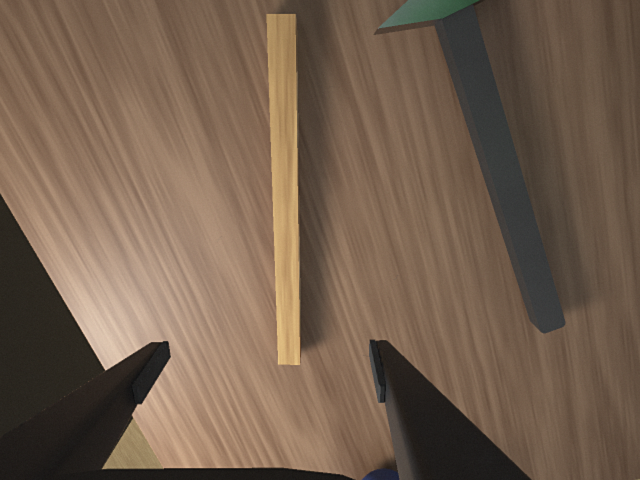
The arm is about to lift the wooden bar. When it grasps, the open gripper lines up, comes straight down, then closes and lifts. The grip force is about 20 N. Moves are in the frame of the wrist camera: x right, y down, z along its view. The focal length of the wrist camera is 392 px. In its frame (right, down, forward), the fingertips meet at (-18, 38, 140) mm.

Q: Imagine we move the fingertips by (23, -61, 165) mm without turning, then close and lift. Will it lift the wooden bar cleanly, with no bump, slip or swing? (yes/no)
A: no

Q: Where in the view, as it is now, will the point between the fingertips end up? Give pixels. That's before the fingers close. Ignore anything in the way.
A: (325, 211)

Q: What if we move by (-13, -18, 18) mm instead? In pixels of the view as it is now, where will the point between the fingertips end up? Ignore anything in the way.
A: (243, 290)

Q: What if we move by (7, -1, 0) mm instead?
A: (289, 344)

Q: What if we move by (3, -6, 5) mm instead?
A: (278, 328)

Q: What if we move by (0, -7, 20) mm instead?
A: (275, 317)

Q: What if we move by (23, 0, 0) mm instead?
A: (334, 347)

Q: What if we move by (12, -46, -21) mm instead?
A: (301, 214)

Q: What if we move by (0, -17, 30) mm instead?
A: (278, 289)
